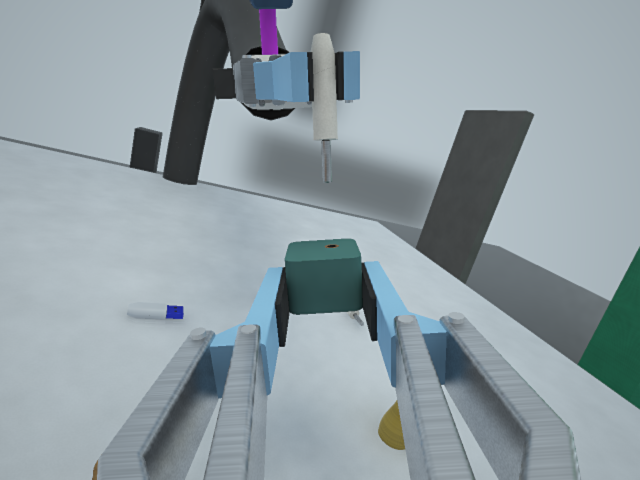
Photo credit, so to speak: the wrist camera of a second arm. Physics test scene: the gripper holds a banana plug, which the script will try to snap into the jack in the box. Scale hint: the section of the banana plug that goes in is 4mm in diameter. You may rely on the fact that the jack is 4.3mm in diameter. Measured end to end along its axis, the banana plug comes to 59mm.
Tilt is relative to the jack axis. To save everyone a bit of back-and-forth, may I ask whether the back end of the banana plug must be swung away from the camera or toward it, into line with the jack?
Toward
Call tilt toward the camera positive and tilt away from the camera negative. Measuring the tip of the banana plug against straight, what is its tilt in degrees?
+4°
